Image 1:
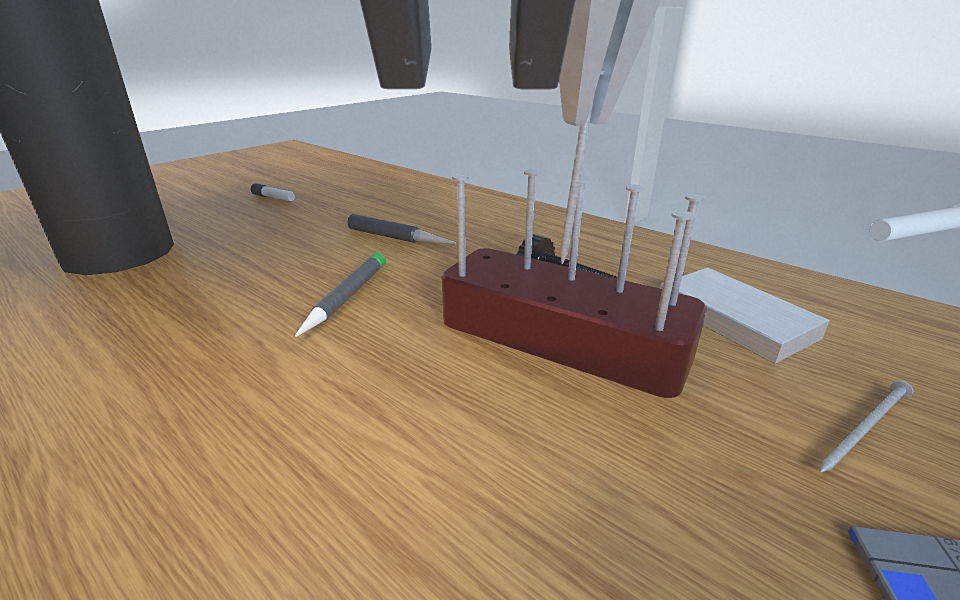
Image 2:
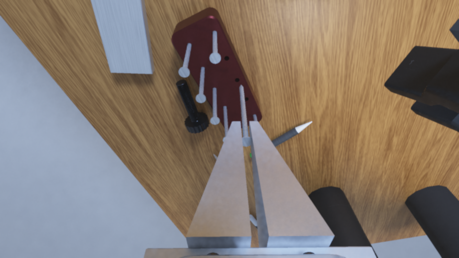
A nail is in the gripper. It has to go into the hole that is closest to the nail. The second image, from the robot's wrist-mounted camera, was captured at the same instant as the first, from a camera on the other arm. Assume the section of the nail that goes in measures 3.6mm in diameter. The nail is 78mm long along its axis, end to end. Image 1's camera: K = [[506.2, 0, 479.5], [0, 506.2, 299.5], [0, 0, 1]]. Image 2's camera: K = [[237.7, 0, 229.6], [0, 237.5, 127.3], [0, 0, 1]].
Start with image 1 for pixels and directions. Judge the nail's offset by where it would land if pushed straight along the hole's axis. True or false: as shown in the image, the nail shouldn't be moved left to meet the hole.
False
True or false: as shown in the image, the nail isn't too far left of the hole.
True
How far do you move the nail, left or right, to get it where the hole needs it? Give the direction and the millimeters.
3.5 mm left
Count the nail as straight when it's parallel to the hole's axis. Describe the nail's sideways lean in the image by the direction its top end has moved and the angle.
Right, 4°
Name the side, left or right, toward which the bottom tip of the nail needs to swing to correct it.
right
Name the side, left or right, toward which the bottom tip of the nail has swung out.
left
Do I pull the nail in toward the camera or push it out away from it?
Push it out away from the camera, 5.9 mm.
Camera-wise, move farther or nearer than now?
Farther
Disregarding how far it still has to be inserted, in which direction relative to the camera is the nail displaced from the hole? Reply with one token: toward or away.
toward
